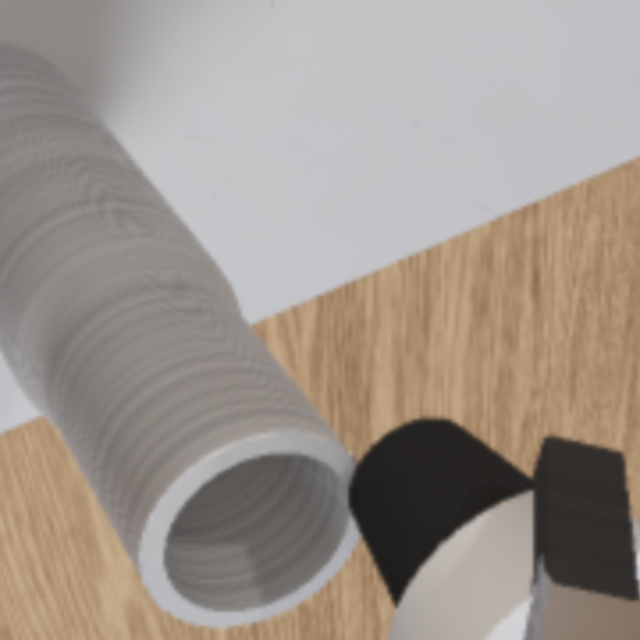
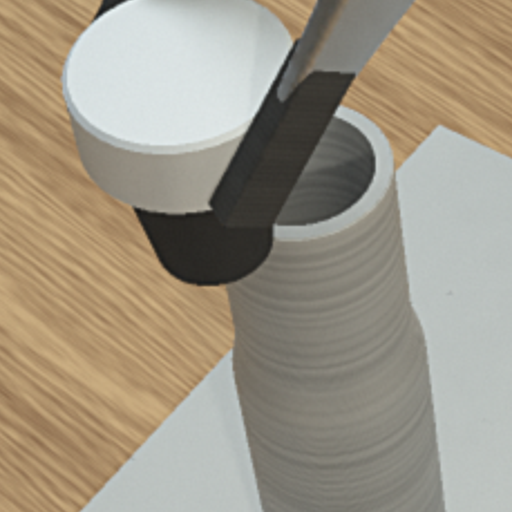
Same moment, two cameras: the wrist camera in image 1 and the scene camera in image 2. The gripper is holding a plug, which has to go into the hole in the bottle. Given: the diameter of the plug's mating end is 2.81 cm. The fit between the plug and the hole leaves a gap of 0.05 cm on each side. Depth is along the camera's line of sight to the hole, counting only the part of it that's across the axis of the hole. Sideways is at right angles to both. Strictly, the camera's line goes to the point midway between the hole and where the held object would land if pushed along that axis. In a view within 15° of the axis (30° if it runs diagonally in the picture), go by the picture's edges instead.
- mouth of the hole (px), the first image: [260, 535]
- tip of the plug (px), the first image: [412, 477]
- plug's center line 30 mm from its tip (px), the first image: [516, 604]
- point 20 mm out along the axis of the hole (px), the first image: [319, 623]
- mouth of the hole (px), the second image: [298, 168]
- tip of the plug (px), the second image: [214, 241]
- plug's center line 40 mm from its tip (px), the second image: [182, 85]
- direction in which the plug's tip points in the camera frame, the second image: [0.05, 0.64, 0.77]
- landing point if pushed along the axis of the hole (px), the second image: [216, 249]
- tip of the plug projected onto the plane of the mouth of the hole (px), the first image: [404, 468]
